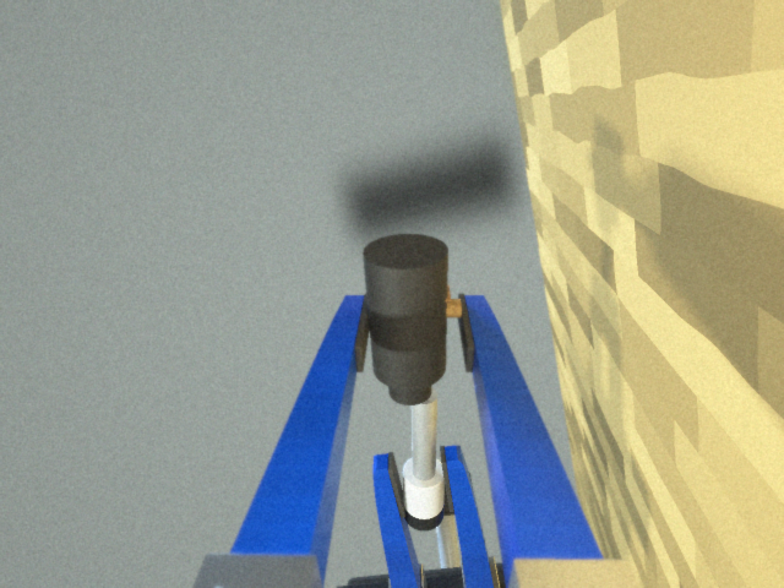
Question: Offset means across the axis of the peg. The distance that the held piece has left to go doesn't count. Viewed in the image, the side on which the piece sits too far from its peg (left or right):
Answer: Left

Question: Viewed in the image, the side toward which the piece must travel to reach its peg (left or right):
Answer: Right

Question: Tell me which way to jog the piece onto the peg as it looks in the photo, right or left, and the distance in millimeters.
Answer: Right, 5.0 millimeters
